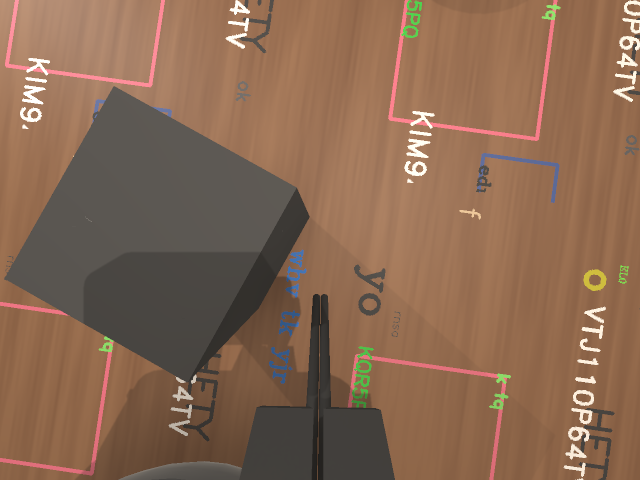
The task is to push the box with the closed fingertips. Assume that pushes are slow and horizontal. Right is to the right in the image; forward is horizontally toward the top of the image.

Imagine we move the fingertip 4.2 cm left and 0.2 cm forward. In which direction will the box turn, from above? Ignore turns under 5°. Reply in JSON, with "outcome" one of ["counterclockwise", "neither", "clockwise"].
{"outcome": "clockwise"}
